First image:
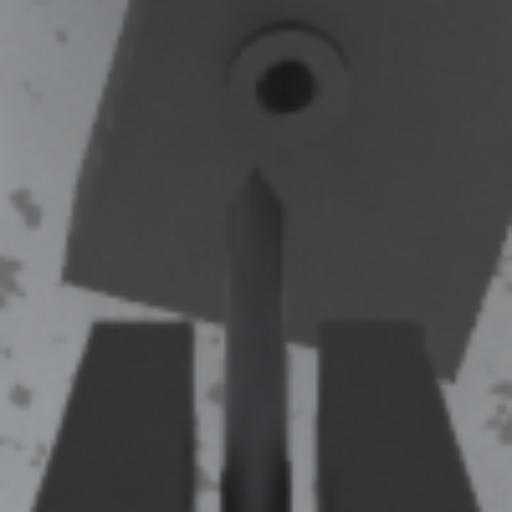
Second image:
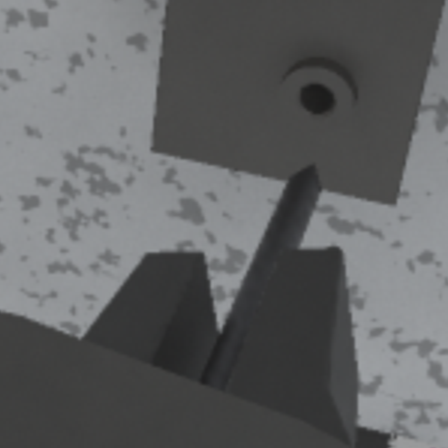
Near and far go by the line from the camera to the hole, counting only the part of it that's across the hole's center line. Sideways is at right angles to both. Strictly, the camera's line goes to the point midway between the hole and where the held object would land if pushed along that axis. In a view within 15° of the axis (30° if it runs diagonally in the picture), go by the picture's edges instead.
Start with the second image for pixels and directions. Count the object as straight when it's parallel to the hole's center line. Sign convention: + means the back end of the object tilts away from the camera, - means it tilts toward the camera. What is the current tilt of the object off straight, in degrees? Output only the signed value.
-8
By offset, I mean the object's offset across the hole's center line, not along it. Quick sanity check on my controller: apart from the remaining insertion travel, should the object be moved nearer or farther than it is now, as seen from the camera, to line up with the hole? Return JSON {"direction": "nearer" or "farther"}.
{"direction": "farther"}
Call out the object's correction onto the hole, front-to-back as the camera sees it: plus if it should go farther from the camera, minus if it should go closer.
+1.7 mm
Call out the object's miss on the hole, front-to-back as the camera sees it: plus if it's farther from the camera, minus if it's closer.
-1.7 mm
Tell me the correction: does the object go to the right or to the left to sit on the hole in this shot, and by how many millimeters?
To the left, 2.0 millimeters
